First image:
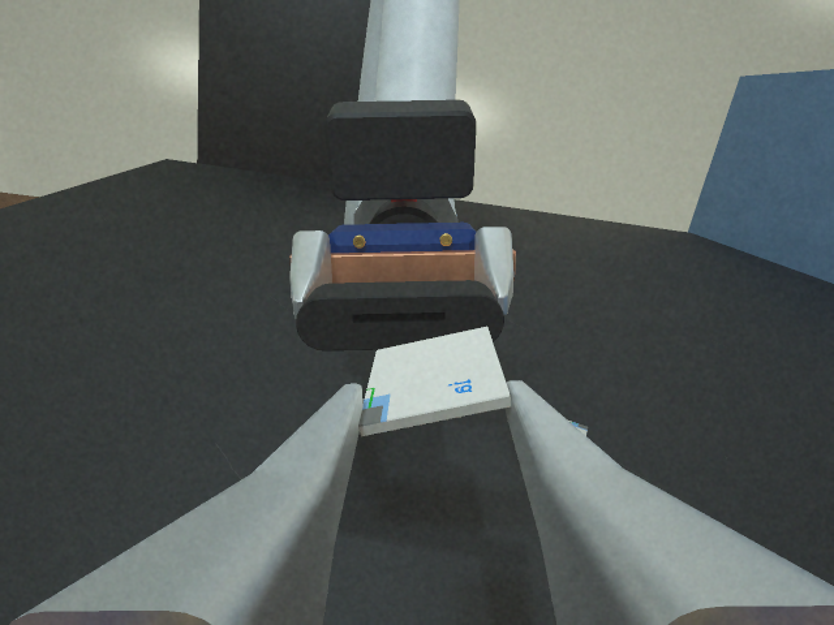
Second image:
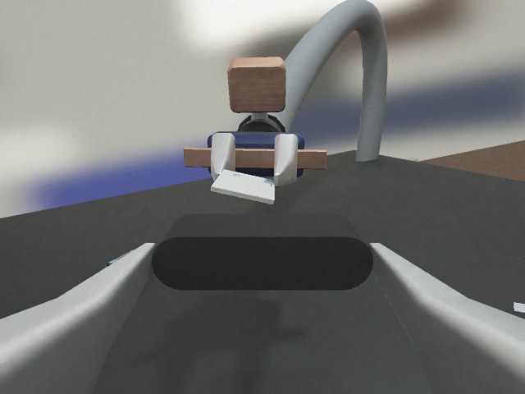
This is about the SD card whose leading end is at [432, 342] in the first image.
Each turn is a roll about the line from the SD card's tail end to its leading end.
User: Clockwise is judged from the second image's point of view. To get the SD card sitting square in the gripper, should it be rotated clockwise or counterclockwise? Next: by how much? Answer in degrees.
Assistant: 11.6° counterclockwise

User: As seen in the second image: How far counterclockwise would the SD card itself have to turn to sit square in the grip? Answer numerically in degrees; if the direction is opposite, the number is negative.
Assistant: 11.6

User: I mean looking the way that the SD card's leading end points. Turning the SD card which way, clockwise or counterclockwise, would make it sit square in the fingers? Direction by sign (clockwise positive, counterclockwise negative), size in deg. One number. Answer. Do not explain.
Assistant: 11.6

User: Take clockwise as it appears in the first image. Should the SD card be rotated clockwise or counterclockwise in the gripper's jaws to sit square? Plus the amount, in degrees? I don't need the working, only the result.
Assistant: 11.6° clockwise
